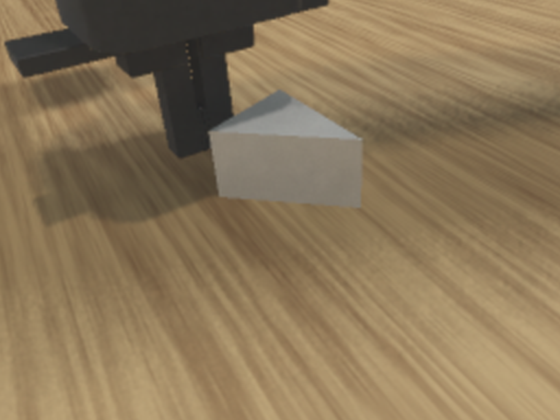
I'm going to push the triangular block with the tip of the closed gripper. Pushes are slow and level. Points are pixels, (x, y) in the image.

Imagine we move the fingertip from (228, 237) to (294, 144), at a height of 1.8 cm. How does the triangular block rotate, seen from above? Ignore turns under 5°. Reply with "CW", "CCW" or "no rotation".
CCW
